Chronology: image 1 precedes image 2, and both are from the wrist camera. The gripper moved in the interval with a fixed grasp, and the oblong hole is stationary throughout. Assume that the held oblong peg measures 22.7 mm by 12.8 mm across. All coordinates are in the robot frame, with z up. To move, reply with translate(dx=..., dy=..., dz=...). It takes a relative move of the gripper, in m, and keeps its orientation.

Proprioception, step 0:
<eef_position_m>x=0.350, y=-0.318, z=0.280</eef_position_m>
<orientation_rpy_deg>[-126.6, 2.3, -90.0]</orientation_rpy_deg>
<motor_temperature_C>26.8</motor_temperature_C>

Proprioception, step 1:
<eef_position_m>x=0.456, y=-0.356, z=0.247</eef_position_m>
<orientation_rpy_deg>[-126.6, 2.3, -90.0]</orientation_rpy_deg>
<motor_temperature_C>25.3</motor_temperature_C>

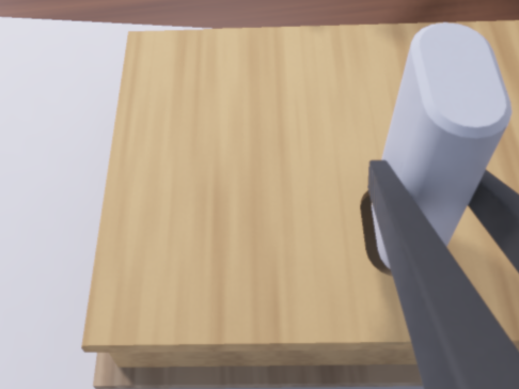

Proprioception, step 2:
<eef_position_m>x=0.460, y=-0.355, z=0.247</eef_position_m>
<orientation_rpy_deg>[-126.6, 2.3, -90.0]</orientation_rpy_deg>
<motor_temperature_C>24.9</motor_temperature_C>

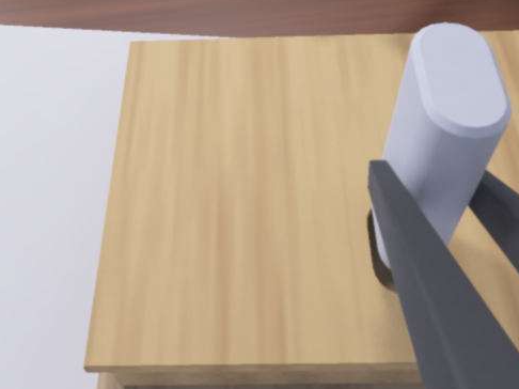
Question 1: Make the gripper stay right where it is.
translate(dx=0.000, dy=0.000, dz=0.000)

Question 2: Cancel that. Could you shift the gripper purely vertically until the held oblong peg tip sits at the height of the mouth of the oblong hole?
translate(dx=0.000, dy=0.000, dz=-0.008)
